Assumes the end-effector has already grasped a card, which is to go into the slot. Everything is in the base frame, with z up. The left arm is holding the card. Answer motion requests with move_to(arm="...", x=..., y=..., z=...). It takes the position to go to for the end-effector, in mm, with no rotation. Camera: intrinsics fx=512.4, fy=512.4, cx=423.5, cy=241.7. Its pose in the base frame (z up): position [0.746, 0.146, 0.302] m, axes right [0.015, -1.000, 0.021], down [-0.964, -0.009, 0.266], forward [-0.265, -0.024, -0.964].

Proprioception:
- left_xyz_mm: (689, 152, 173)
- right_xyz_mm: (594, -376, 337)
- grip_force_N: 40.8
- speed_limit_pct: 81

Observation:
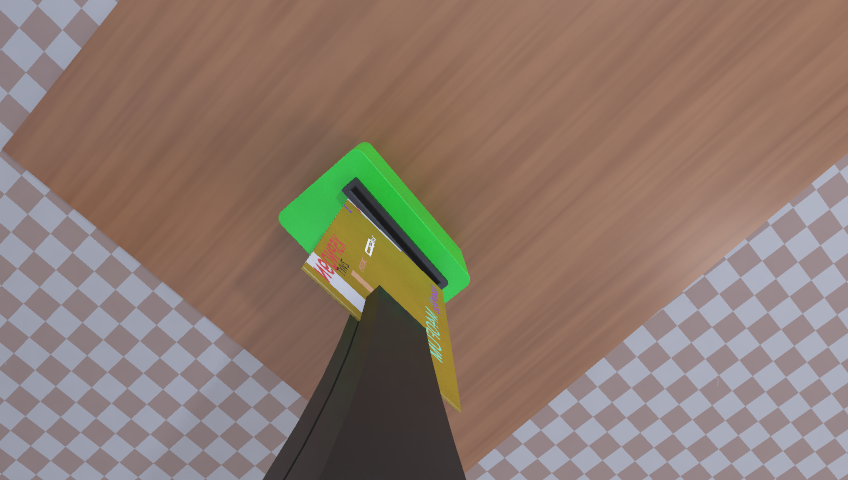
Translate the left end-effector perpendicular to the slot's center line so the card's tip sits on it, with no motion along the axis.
move_to(arm="left", x=689, y=152, z=173)
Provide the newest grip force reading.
40.8 N
